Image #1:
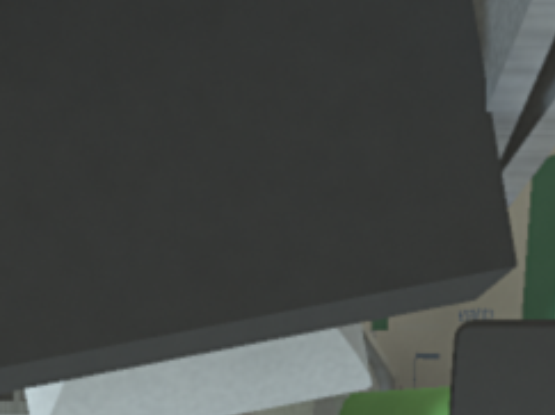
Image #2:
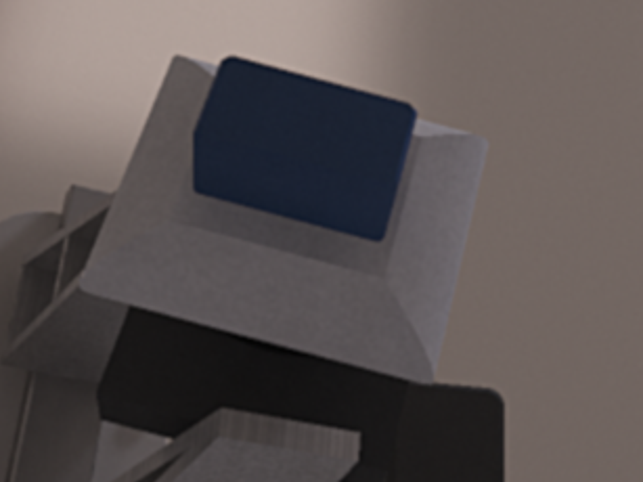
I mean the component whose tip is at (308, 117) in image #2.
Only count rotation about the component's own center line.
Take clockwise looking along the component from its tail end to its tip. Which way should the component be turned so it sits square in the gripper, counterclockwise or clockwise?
clockwise

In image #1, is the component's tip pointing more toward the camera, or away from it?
away

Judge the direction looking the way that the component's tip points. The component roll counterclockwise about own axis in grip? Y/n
yes

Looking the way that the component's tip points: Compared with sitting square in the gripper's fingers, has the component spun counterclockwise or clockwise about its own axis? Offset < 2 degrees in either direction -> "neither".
counterclockwise
